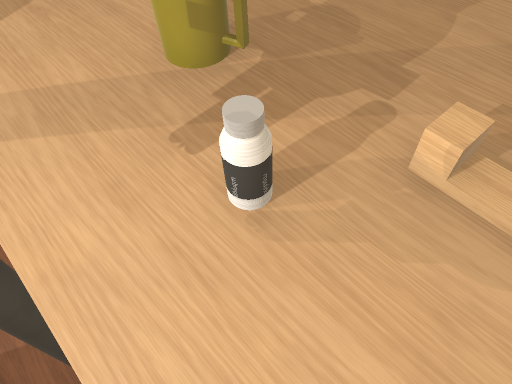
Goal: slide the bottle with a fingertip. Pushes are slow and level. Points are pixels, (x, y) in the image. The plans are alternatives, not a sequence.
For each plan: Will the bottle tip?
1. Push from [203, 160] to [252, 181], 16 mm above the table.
No
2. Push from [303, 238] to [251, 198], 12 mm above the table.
No
